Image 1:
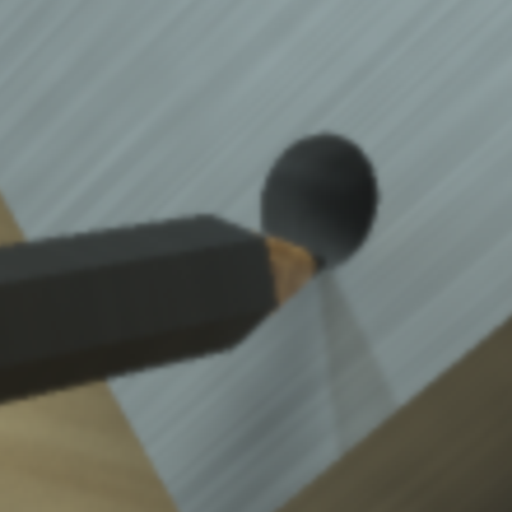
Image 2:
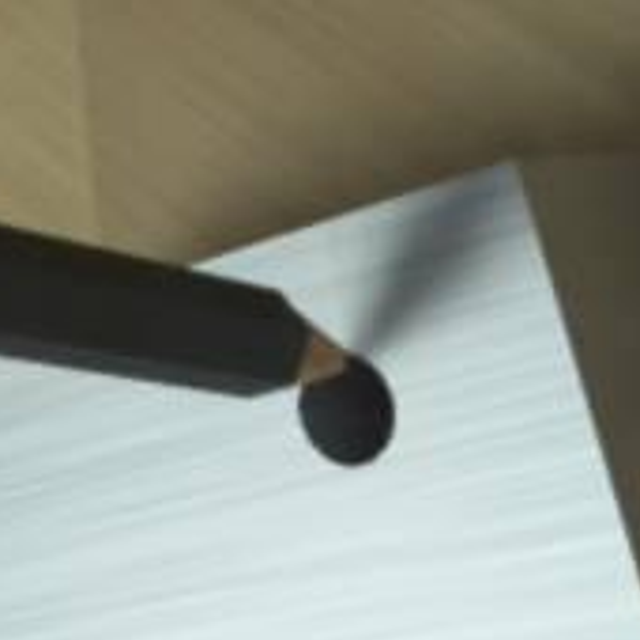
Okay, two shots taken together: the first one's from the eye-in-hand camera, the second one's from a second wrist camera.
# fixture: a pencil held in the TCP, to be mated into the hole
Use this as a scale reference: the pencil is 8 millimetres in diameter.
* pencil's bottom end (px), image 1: (320, 262)
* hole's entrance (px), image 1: (317, 203)
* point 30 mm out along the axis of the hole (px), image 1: (6, 138)
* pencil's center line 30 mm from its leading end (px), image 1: (42, 316)
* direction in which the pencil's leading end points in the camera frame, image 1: [0.62, -0.19, 0.76]
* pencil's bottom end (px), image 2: (352, 362)
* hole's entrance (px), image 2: (346, 409)
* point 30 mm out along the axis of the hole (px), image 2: (95, 464)
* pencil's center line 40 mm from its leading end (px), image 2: (5, 292)
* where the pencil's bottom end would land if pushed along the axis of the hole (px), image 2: (354, 361)
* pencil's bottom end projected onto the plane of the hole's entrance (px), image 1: (322, 263)
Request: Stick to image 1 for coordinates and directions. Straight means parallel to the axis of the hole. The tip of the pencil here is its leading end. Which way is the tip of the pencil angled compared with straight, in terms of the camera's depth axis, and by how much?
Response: Away from the camera, 6.3°
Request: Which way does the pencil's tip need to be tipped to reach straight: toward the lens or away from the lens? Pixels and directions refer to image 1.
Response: Toward the lens, by 6.3°.
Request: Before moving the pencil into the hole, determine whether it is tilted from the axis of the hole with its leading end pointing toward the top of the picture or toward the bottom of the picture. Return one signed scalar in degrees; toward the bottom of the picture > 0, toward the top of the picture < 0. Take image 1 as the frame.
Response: -10.0
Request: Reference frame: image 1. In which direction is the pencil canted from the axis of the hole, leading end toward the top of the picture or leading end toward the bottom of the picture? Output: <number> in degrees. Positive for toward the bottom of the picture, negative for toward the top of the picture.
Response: -10.0
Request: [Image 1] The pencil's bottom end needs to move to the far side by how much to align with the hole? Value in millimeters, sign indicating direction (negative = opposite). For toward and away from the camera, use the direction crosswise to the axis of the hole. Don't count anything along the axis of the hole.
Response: 1.2
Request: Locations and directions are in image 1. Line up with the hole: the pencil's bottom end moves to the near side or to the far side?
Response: far side
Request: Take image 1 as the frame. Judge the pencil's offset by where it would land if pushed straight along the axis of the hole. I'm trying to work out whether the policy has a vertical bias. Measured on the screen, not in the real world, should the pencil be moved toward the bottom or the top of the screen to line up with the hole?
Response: Top
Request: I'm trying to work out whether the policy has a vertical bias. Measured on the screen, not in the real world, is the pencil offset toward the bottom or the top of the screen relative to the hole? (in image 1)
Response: Bottom
